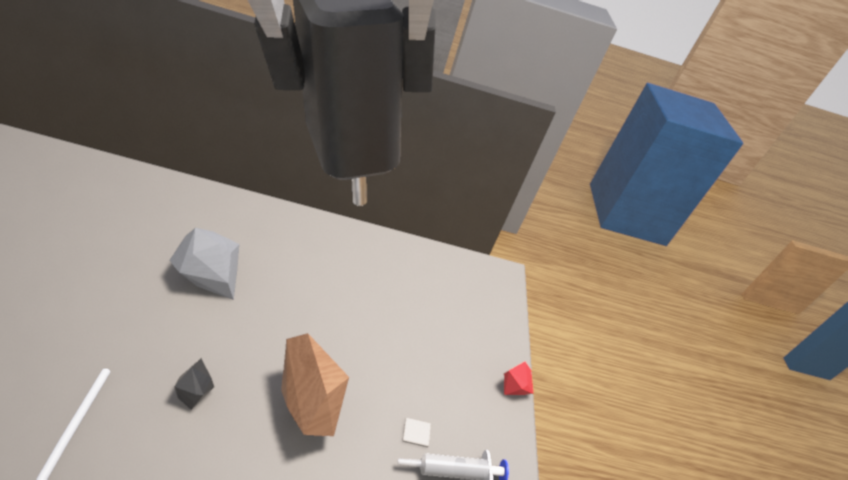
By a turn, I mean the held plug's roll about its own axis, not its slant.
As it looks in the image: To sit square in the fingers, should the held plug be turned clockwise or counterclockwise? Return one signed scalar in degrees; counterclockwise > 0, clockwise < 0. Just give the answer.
-19
